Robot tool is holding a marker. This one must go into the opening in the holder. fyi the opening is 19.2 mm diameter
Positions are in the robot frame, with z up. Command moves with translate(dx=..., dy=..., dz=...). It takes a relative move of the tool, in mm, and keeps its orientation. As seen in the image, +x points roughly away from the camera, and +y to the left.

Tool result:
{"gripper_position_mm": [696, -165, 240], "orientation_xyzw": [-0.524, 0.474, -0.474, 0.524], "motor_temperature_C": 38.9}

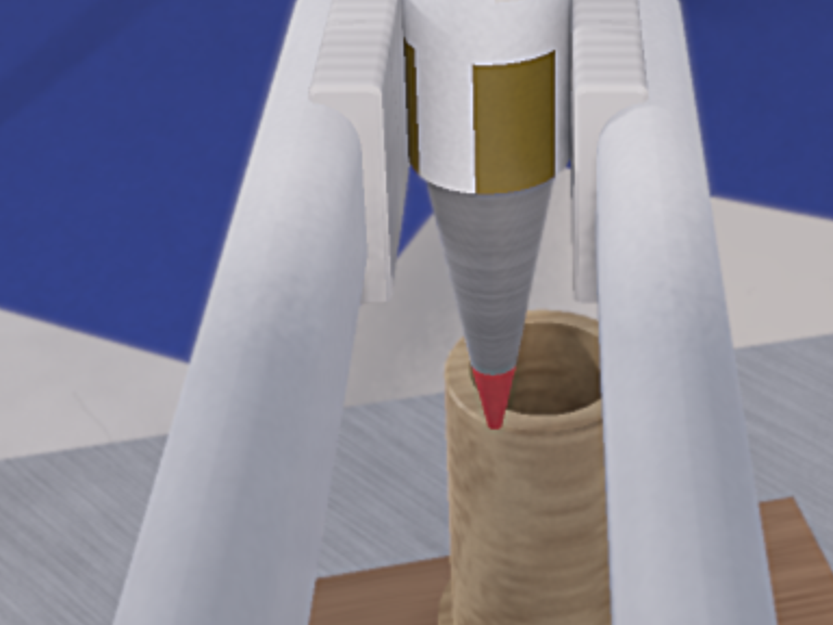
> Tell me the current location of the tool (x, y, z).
[696, -165, 240]
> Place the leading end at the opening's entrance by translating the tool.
translate(dx=15, dy=-4, dz=-2)
